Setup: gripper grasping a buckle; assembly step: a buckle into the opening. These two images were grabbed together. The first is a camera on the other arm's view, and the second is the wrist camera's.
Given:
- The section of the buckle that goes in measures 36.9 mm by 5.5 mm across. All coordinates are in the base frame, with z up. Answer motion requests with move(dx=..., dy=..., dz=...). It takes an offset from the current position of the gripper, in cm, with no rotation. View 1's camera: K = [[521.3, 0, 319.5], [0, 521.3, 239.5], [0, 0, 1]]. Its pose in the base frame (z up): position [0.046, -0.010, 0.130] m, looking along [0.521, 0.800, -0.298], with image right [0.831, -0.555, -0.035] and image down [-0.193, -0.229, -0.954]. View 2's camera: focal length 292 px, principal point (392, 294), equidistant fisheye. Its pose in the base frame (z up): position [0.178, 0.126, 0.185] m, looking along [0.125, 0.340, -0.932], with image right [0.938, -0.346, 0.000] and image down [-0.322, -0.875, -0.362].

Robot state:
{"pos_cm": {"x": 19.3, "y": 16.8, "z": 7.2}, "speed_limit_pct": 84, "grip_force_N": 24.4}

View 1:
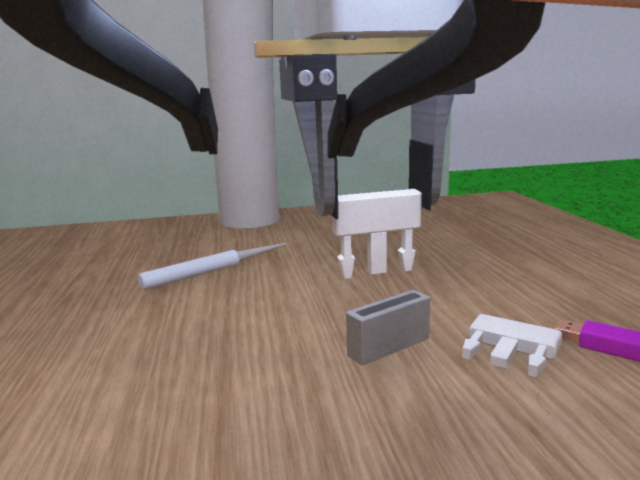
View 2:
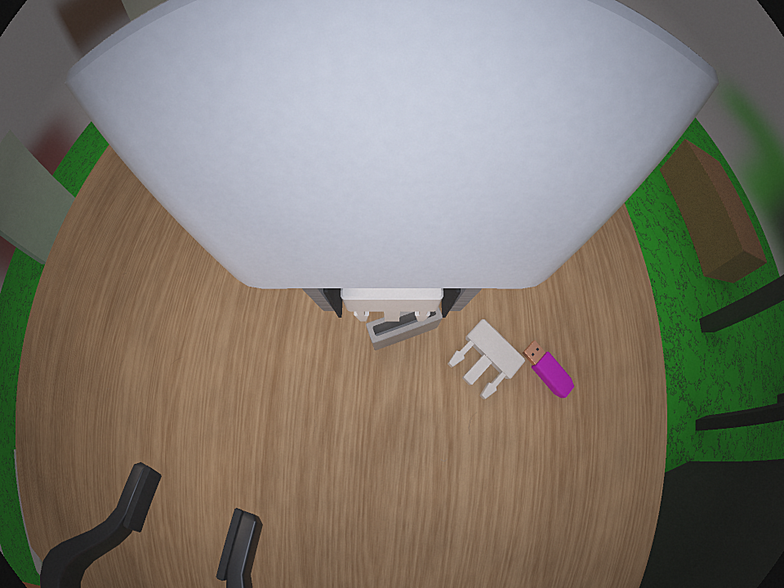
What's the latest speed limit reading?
84%

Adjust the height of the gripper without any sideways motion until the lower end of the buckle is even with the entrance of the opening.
move(dx=0.0, dy=0.0, dz=-1.9)

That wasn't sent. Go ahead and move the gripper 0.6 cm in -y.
move(dx=0.0, dy=-0.6, dz=0.0)
